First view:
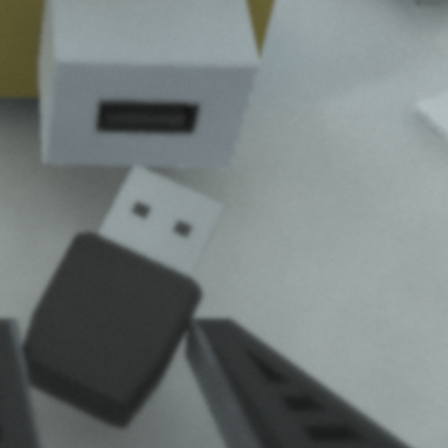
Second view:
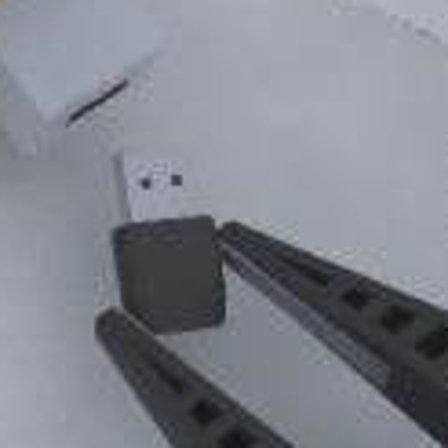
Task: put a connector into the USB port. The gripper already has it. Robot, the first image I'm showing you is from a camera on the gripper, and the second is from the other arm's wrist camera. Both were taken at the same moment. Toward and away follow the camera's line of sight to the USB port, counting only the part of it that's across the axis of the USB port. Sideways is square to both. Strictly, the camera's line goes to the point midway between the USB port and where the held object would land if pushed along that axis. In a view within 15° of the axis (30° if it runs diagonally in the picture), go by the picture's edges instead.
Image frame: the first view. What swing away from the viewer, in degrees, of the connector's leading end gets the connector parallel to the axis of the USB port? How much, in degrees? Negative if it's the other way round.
7

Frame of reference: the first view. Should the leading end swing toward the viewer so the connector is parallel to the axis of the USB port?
No

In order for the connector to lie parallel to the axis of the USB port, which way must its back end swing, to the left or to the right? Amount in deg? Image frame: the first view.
28° right

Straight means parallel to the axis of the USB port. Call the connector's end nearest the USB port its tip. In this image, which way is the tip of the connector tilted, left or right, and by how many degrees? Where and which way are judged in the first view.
Right, 28 degrees

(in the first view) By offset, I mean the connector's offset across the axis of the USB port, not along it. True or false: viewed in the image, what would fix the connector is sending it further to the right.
False

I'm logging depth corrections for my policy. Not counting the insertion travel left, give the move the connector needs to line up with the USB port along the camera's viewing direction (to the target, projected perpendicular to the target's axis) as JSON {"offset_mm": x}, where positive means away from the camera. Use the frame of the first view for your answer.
{"offset_mm": -3}

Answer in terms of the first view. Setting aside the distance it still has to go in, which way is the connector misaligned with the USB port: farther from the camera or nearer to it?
Farther

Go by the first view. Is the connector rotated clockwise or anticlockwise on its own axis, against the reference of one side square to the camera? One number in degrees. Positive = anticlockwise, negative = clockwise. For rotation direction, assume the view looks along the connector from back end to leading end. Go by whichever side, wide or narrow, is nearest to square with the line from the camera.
3

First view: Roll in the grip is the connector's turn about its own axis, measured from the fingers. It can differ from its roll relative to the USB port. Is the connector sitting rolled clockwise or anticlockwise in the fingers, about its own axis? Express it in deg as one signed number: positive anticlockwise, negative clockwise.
-2

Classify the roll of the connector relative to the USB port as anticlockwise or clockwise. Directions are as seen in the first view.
Clockwise
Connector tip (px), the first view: [176, 192]
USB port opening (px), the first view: [147, 117]
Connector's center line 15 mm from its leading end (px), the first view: [126, 290]
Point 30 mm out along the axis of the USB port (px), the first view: [169, 296]
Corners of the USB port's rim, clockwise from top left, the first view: [99, 101], [200, 103], [193, 133], [95, 131]
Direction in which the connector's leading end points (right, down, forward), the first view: [0.47, -0.80, 0.38]
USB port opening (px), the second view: [97, 101]
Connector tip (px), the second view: [149, 149]
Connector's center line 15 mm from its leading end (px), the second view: [164, 240]
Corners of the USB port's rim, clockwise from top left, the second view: [70, 114], [130, 76], [123, 89], [64, 126]
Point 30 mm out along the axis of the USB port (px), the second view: [215, 246]
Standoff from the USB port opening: 1.1 cm
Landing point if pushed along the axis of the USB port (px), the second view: [108, 99]
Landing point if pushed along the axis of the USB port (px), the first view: [167, 133]

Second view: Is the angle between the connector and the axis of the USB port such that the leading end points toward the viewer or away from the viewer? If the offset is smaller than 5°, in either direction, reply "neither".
neither
